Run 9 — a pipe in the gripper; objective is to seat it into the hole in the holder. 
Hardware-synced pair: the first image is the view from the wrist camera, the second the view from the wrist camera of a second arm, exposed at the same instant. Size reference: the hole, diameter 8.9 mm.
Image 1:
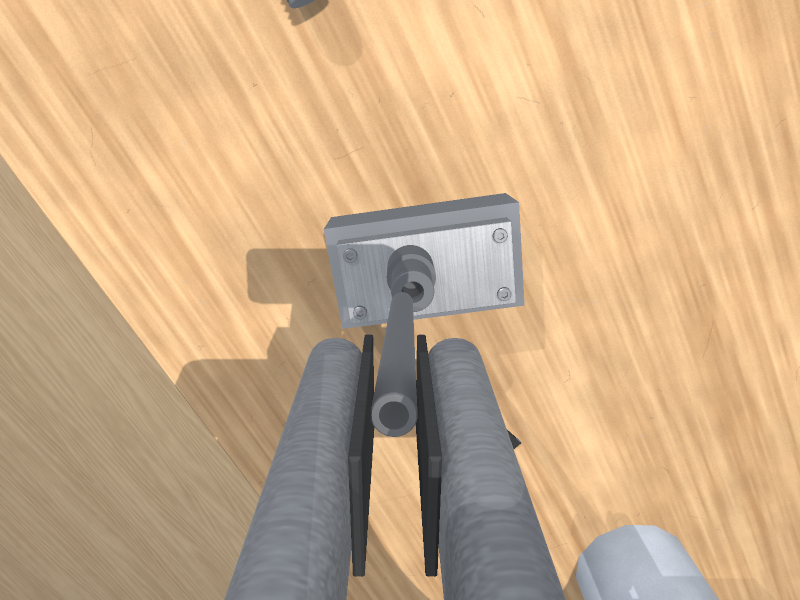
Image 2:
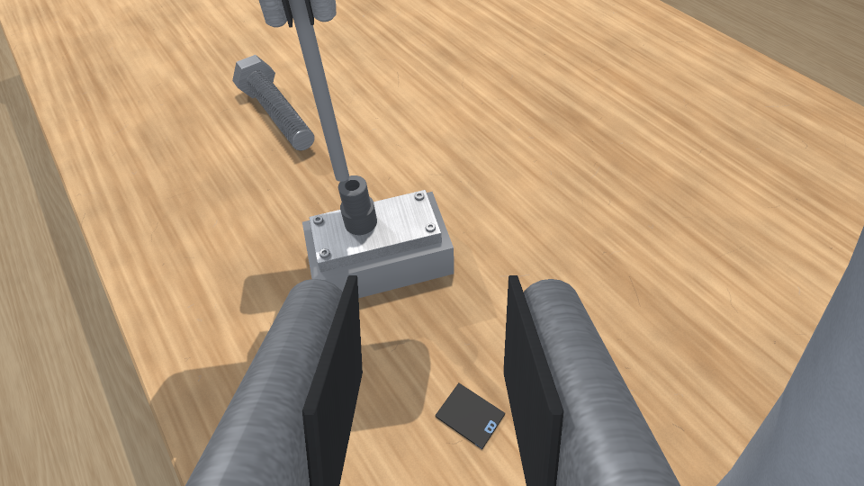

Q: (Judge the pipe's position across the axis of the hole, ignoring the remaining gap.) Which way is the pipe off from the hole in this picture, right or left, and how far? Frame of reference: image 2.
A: Left, 4.4 mm
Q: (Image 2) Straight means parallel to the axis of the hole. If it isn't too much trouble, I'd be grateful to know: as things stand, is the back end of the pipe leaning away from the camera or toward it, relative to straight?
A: Away
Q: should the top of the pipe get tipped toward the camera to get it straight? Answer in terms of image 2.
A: yes
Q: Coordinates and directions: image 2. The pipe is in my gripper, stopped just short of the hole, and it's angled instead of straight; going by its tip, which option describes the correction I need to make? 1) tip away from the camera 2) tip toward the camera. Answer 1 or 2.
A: 1
